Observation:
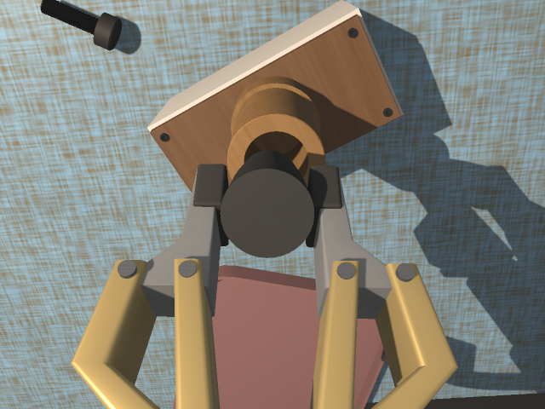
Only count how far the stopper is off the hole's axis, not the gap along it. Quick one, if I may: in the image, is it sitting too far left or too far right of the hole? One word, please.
left
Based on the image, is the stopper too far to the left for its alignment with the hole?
Yes
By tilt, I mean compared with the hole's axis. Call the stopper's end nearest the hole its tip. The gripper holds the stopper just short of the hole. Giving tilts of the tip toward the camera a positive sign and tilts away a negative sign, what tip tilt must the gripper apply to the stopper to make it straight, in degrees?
+10°
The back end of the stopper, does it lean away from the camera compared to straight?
No
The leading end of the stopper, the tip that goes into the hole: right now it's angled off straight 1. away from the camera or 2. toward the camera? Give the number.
1
